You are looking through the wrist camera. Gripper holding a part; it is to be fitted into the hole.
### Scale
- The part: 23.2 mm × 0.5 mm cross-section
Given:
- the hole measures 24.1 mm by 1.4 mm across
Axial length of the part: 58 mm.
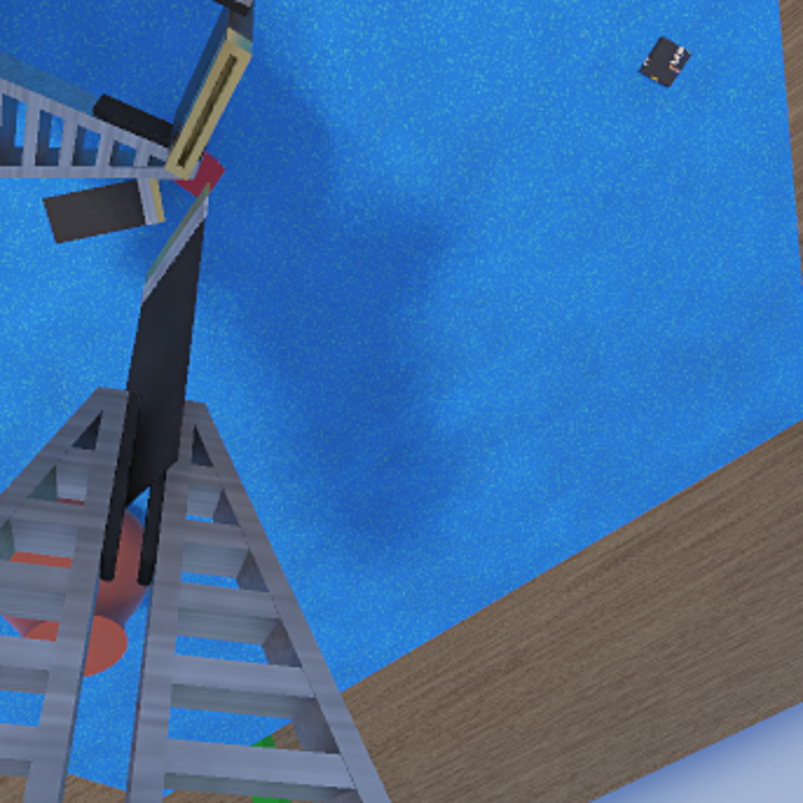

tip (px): (176, 231)
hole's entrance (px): (204, 116)
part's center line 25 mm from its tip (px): (161, 325)
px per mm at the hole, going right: 5.1
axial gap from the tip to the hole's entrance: 26 mm
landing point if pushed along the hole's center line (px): (187, 155)

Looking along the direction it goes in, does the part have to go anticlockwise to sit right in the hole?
Yes

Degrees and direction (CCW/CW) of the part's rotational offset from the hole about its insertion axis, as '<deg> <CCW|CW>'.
4.9 CW

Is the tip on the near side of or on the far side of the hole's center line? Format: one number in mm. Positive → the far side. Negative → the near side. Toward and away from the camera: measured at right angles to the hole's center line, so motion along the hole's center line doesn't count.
9

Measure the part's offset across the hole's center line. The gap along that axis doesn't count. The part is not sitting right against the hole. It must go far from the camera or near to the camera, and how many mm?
Near to the camera, by 9 mm.

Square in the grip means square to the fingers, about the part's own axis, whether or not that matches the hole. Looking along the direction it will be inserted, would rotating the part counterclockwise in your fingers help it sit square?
Yes

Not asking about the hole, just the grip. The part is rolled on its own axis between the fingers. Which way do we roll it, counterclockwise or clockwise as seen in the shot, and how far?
Counterclockwise, 22.1°
